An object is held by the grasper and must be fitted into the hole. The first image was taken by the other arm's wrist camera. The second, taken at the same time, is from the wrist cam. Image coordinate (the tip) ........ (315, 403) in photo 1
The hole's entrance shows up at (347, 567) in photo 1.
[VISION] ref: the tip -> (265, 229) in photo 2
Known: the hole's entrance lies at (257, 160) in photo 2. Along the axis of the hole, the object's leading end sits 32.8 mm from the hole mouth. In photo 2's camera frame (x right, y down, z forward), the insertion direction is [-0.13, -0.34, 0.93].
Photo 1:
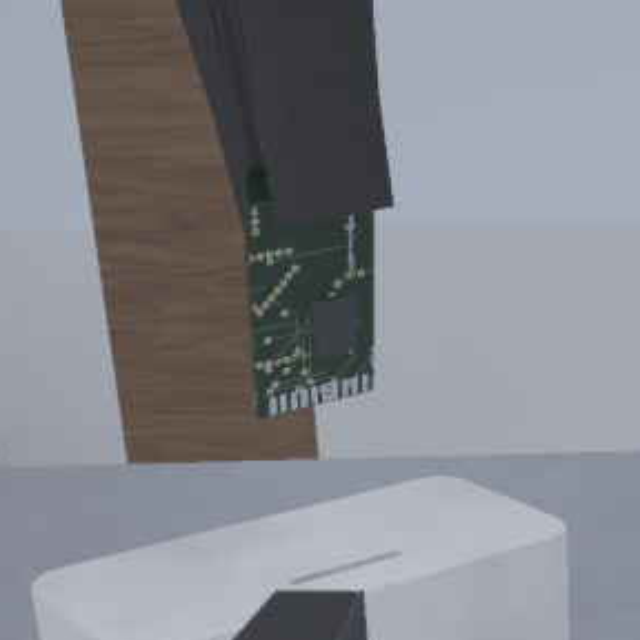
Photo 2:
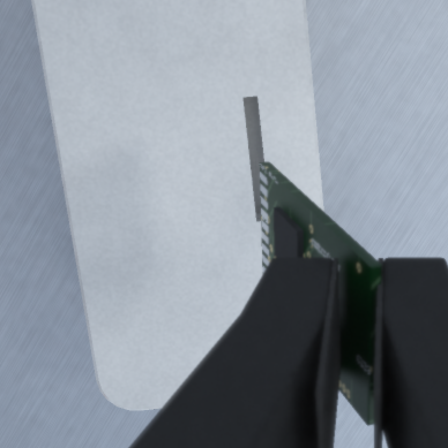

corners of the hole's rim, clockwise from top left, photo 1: (287, 580), (397, 550), (404, 554), (294, 584)
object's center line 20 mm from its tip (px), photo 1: (312, 302)
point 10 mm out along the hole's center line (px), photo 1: (343, 517)
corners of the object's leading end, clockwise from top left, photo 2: (259, 162), (268, 161), (272, 293), (262, 294)
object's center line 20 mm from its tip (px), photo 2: (307, 274)
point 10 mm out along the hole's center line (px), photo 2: (258, 172)
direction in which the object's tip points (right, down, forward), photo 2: [-0.40, -0.38, 0.83]
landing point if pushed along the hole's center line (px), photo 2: (260, 179)
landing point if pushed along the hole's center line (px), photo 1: (330, 572)
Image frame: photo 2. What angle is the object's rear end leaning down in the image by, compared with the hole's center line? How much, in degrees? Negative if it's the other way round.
4.1
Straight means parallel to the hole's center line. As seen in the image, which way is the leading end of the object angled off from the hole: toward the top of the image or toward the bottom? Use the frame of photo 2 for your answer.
top
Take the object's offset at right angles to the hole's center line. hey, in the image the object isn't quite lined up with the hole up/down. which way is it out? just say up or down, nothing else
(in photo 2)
down
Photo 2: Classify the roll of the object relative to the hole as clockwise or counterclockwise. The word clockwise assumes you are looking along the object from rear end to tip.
clockwise
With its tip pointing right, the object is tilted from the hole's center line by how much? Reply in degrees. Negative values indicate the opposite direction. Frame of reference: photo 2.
-16.0
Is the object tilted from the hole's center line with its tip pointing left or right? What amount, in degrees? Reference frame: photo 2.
16.0 degrees left
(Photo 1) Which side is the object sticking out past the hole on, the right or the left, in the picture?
left
